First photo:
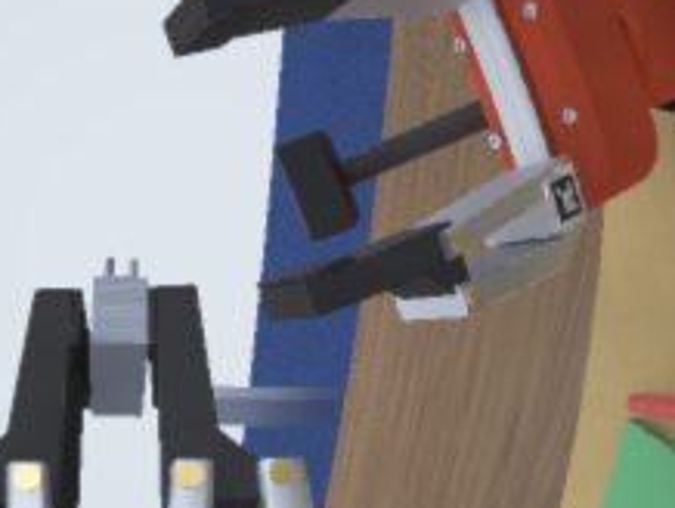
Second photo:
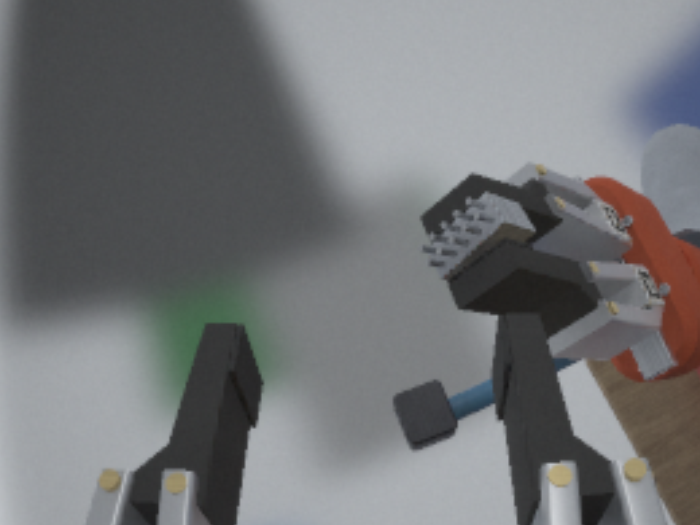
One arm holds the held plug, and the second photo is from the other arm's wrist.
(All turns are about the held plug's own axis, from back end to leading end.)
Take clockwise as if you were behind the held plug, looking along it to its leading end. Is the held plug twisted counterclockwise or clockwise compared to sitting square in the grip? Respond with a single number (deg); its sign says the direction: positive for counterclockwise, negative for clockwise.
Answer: -6

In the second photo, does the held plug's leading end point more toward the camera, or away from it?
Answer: Toward
